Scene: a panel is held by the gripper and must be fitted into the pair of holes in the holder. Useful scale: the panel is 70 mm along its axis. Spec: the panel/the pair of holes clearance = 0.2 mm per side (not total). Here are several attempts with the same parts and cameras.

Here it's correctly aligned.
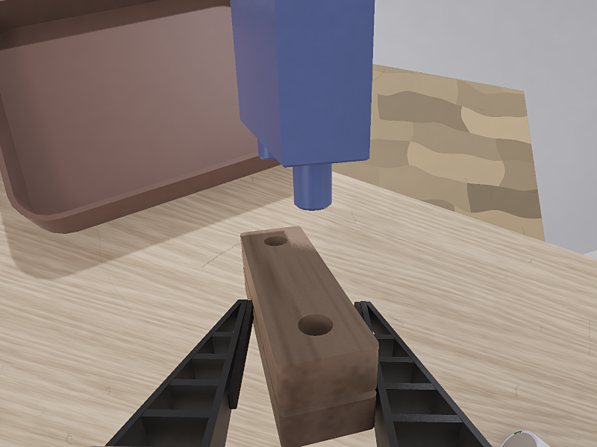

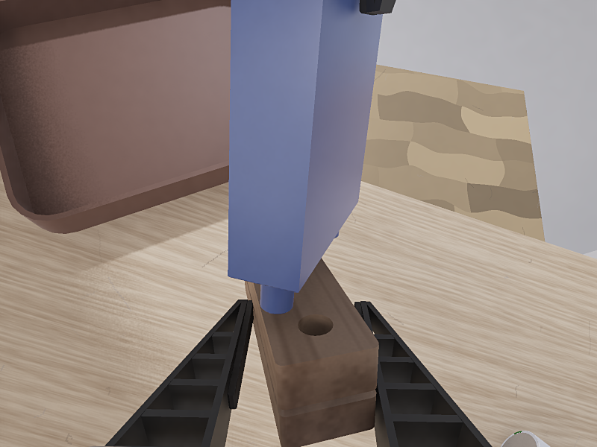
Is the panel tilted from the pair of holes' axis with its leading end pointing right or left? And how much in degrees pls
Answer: 6.1 degrees left
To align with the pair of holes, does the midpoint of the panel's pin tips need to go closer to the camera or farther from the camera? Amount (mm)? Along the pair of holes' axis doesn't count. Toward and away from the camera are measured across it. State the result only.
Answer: 2.5 mm closer
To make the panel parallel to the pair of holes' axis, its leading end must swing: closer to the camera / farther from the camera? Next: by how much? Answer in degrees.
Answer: 1.0 degrees farther

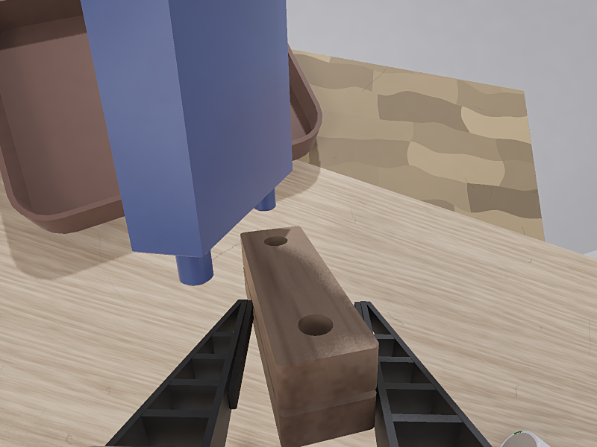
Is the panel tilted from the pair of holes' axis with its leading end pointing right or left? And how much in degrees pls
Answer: 0.0 degrees
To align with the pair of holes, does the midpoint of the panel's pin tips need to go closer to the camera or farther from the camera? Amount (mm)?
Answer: 5.3 mm closer
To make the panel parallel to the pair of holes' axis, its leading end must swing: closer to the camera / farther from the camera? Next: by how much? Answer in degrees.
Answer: 0.0 degrees

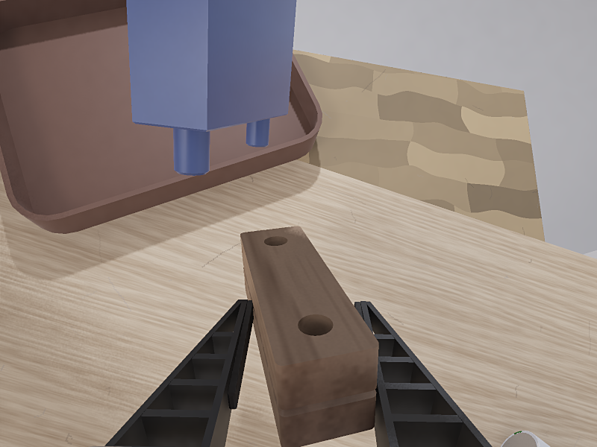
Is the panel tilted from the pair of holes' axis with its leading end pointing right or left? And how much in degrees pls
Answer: 7.0 degrees left
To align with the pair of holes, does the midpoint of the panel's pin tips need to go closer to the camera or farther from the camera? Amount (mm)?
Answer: 12.4 mm closer
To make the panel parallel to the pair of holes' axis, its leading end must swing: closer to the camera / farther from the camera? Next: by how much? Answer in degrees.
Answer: 1.5 degrees farther

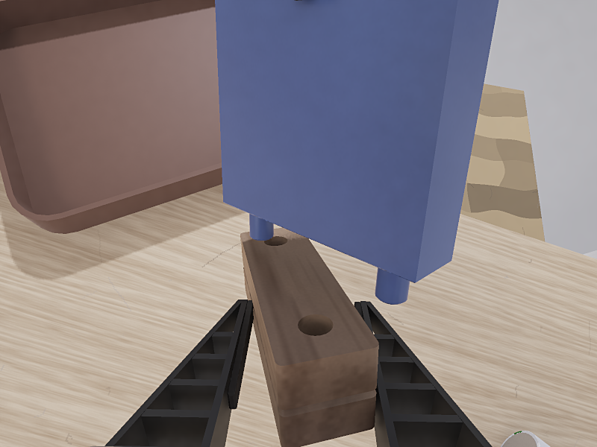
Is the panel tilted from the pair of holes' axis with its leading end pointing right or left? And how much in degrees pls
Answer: 3.5 degrees left
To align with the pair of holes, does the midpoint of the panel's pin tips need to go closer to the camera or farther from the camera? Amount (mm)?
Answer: 0.3 mm farther
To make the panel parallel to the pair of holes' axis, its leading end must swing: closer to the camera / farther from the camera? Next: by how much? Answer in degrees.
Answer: 0.9 degrees farther

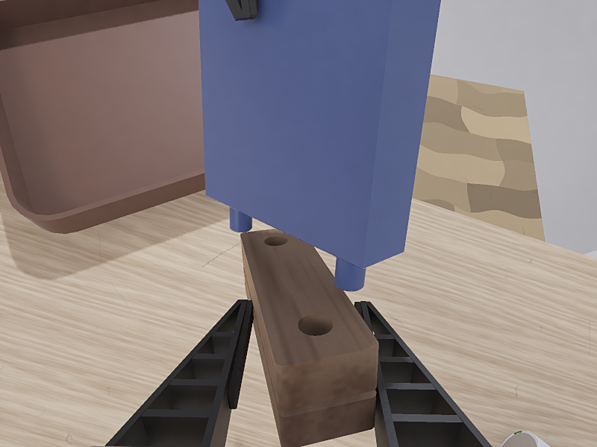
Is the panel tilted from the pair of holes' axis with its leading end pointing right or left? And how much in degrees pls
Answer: 4.5 degrees left
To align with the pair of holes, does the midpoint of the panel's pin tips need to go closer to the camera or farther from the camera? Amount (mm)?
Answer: 6.9 mm closer
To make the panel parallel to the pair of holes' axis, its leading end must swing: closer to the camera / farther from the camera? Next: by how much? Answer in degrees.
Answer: 1.4 degrees farther

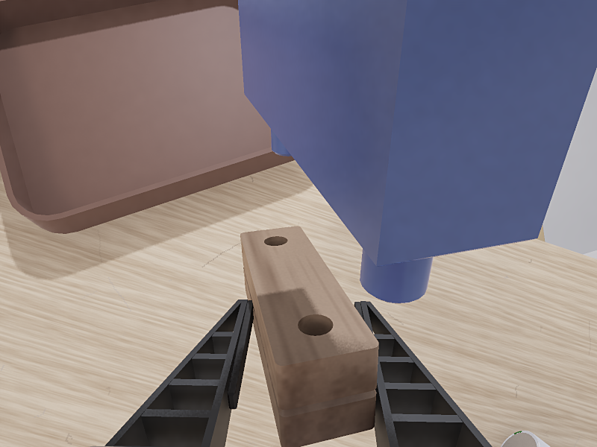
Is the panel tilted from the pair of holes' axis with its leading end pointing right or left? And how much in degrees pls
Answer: 1.7 degrees left
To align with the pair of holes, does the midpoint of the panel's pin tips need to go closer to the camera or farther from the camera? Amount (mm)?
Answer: 34.0 mm farther
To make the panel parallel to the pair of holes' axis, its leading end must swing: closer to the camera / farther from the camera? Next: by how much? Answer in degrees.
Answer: 7.9 degrees closer

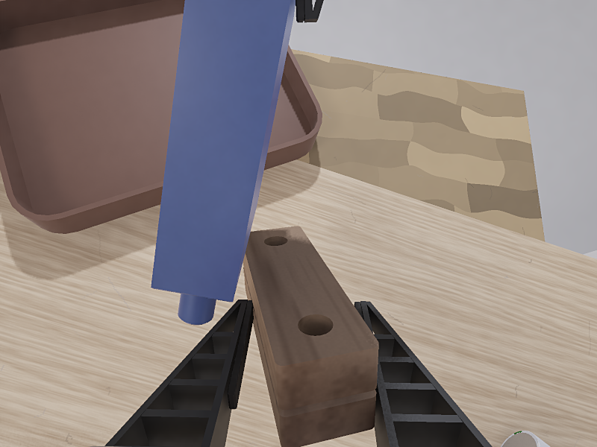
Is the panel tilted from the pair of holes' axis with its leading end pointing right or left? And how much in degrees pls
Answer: 14.7 degrees left
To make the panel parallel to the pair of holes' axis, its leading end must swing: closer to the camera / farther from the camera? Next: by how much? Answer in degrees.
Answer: 1.4 degrees farther
